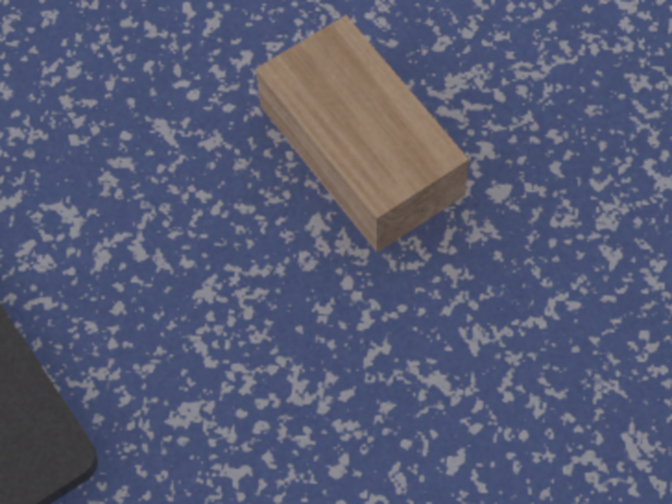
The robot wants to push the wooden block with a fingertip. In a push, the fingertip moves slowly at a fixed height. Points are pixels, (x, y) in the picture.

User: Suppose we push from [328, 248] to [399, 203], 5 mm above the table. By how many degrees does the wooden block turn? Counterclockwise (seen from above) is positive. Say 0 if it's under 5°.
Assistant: 33
